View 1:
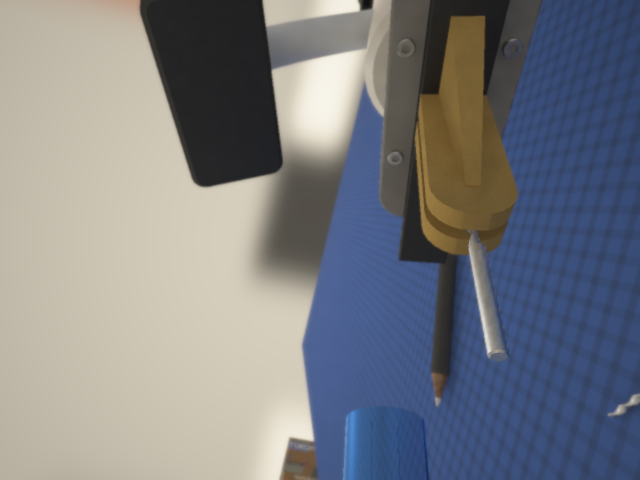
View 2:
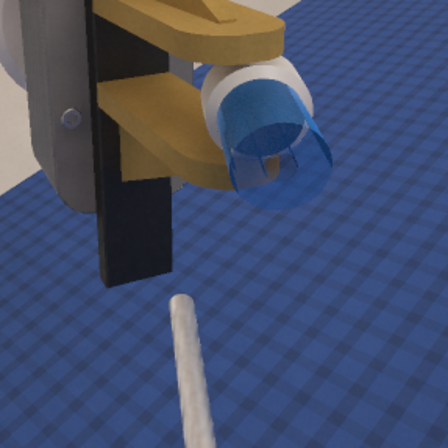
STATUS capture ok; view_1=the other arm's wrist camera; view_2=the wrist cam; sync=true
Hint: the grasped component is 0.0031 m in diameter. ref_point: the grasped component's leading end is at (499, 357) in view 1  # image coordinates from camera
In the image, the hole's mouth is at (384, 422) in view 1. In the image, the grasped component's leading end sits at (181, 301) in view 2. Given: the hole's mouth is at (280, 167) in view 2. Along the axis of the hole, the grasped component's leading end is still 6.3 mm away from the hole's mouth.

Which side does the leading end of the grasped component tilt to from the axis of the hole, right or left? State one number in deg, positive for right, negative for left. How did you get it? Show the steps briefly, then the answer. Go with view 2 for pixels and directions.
Leading end at (181, 301)
10 mm back along its center line: (189, 366)
If it were straight, that would be at (186, 364)
The difference has a component of 2.3 px right
At about 8.81 px/mm, that's 2.3 / 8.81 = 0.3 mm
Its back end leans asin(0.3 / 10) = 2° that way, so its leading end points left
So: -2
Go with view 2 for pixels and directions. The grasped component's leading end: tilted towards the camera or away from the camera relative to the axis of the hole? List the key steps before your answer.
Leading end at (181, 301)
10 mm back along its center line: (189, 366)
If it were straight, that would be at (186, 364)
The difference has a component of 3.1 px away from the camera
At about 6.73 px/mm, that's 3.1 / 6.73 = 0.5 mm
Its back end leans asin(0.5 / 10) = 3° that way, so its leading end points towards the camera
So: towards
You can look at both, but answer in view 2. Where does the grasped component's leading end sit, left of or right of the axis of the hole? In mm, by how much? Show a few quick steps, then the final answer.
Leading end at (181, 301), hole at (280, 167)
Gap along the axis ≈ 6.3 mm
Pushed straight in, it lands at (178, 268)
Its miss has a component of 121.6 px left
Scale that way ≈ 7.7 px/mm
Offset = 121.6 / 7.7 = 15.8 mm
So: left, 15.8 mm
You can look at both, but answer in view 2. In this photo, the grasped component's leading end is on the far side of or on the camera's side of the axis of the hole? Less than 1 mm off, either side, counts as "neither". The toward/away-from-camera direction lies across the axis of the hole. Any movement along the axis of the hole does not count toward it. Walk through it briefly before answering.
View 2: leading end at (181, 301), hole at (280, 167)
View 1: leading end at (499, 357), hole at (384, 422)
Let g be the gap along the axis, d the offset away from view 2's camera, and s the offset to the right in view 2
s ≈ -15.8 mm
In view 2 it looks 11.7 mm out along the axis: 0.54 g + 0.83 d + 0.15 s = 11.7
In view 1 it looks 9.7 mm out along the axis: 0.94 g - 0.11 d - 0.33 s = 9.7
Solving: g = 6.3 mm, d = 12.9 mm
So: far side
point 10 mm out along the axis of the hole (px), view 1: (383, 365)
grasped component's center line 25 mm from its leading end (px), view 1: (475, 241)
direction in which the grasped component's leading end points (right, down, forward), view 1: [-0.13, 0.69, -0.71]
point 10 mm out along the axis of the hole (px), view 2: (299, 213)
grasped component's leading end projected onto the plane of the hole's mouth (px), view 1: (508, 398)
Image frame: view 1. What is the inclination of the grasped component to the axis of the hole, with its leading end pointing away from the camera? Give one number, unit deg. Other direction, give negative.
-2
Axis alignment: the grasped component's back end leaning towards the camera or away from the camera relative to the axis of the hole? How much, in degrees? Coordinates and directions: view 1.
away, 2°
